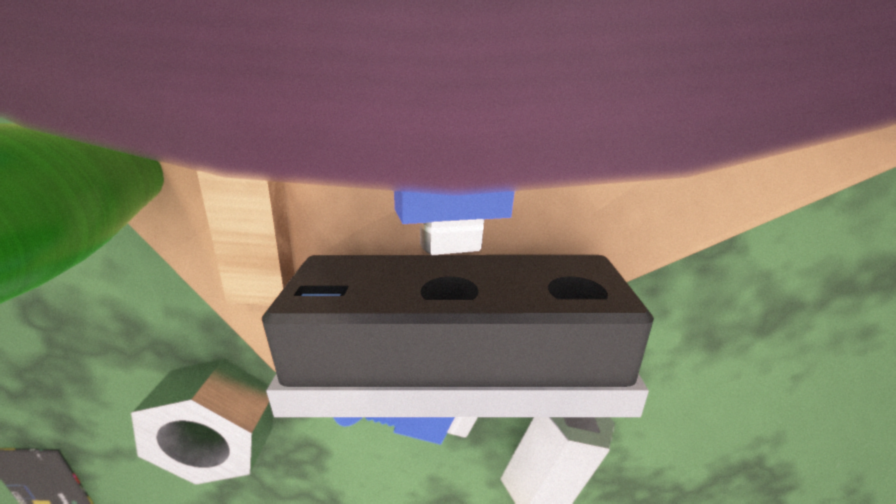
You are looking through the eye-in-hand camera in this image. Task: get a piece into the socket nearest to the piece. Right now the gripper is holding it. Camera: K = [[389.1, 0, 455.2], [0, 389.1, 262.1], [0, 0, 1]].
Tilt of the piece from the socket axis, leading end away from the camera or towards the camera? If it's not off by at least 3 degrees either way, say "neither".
neither
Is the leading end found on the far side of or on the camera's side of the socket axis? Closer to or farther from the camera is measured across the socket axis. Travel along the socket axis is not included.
camera's side
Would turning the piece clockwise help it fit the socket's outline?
Yes.
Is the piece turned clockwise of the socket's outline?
No.
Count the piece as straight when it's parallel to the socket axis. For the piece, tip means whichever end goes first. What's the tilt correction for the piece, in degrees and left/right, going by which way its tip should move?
3° right
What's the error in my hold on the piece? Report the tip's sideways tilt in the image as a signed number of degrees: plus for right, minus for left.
-3°
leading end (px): (450, 245)
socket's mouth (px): (449, 290)
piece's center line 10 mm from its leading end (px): (453, 203)
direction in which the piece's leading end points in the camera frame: [-0.06, 0.89, 0.45]
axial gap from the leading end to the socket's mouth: 14 mm
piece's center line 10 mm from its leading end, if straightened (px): (450, 203)
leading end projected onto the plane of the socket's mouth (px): (451, 298)
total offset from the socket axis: 4 mm
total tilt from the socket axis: 3 degrees
